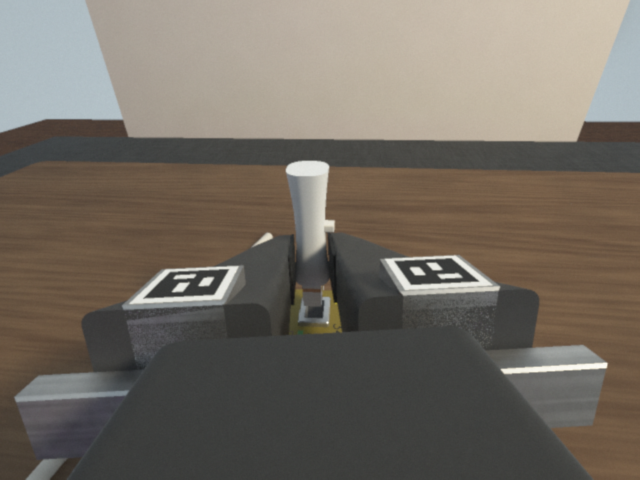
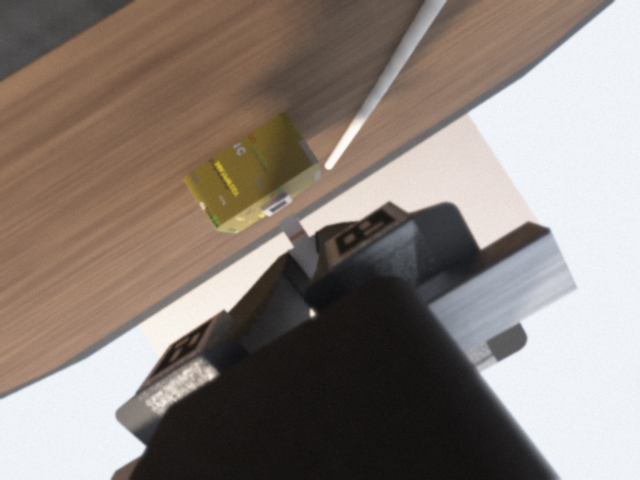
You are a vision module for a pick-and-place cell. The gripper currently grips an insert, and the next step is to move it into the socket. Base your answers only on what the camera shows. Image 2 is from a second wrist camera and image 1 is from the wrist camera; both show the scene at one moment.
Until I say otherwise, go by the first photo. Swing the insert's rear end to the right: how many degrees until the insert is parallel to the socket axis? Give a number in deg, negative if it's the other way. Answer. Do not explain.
0
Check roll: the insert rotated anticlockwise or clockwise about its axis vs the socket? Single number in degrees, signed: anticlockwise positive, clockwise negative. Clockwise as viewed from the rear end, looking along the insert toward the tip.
0
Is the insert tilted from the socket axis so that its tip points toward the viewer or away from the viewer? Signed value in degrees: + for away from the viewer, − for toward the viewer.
0
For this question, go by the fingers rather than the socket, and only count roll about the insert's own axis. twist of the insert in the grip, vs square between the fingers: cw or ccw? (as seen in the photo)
cw
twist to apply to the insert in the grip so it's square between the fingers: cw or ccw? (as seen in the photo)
ccw
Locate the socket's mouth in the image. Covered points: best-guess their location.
(314, 308)
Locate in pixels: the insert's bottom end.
(313, 297)
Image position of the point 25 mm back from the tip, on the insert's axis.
(311, 246)
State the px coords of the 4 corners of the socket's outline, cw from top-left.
(306, 299), (324, 299), (323, 318), (303, 317)
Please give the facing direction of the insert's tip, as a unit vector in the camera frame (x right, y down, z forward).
[0.03, 0.85, 0.53]
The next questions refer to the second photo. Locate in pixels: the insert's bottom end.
(286, 218)
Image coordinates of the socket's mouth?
(278, 206)
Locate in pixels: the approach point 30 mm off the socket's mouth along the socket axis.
(318, 267)
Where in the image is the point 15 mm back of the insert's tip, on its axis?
(306, 249)
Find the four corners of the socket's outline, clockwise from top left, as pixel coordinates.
(268, 210), (284, 199), (287, 203), (272, 213)
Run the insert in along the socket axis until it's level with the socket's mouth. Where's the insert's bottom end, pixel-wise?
(278, 206)
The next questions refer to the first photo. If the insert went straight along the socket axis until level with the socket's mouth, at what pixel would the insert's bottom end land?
(314, 308)
